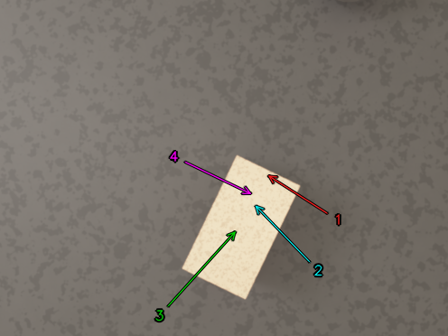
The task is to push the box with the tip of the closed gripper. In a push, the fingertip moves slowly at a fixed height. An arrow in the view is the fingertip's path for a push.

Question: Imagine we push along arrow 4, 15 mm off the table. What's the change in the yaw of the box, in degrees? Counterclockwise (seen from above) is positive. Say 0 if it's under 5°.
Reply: -30
